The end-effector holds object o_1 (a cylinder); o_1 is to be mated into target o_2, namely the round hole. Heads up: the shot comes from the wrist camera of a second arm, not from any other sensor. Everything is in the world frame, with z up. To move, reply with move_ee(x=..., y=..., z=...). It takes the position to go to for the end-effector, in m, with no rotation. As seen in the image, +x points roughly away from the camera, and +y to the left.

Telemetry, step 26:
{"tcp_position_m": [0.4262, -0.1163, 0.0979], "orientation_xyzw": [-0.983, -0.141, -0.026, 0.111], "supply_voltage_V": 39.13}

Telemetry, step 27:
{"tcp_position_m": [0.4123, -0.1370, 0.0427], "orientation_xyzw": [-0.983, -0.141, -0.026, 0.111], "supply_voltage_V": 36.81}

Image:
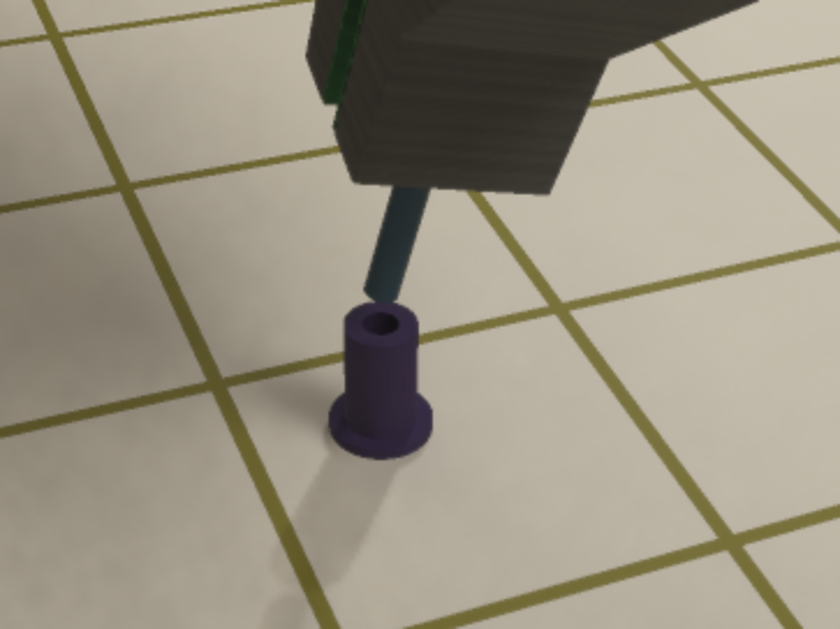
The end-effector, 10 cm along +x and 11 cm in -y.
move_ee(x=0.5123, y=-0.2470, z=0.0427)
